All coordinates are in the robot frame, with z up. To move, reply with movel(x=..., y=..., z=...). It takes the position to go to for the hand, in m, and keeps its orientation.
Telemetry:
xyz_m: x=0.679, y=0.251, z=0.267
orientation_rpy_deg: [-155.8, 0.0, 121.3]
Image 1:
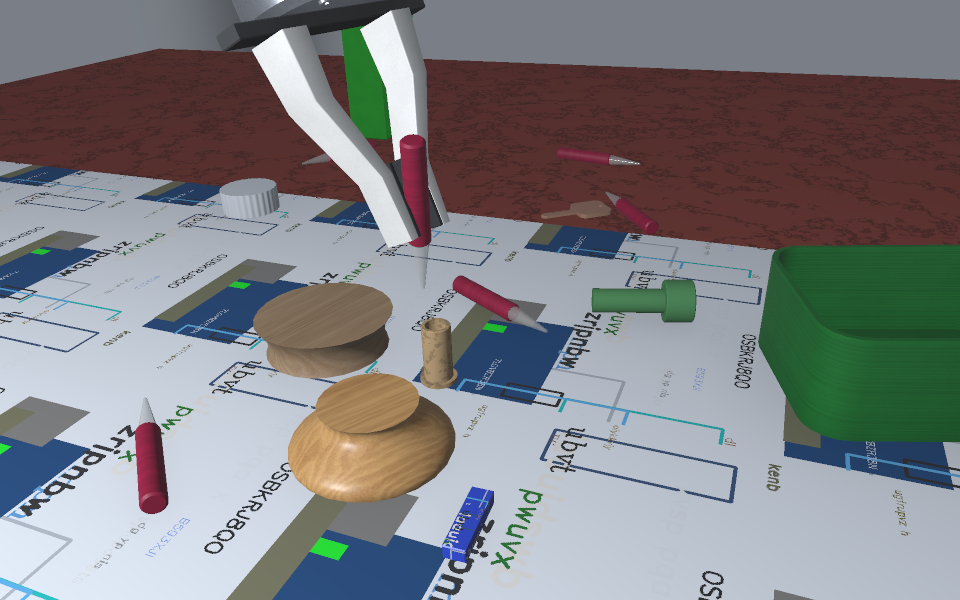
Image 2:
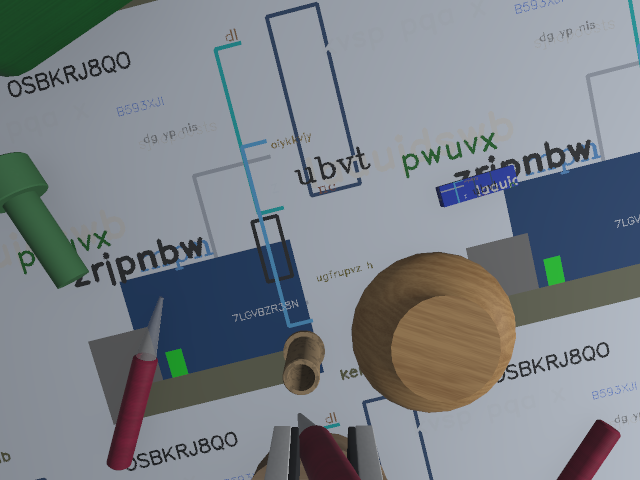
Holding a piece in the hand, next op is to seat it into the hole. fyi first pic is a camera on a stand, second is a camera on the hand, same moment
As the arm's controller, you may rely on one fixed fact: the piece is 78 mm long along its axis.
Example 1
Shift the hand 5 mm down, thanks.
movel(x=0.679, y=0.251, z=0.262)
